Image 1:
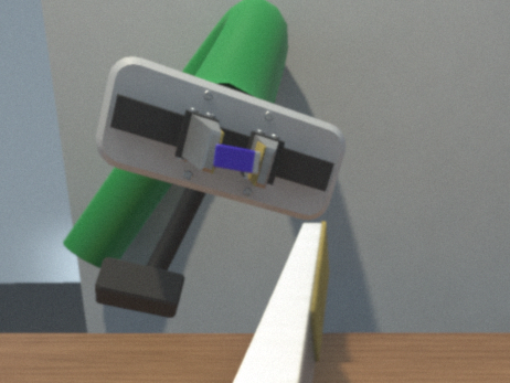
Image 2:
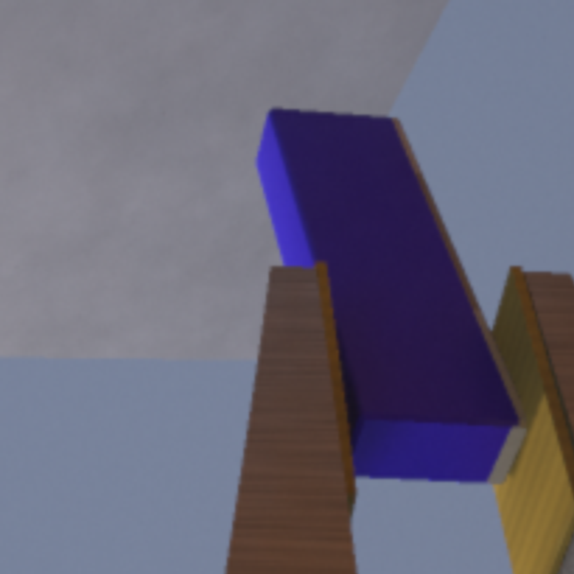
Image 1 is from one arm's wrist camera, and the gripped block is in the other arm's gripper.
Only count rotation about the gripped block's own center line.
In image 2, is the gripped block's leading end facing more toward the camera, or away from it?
away

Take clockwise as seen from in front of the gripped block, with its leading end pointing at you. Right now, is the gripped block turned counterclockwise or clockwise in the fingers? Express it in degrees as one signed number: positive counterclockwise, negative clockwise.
6.9
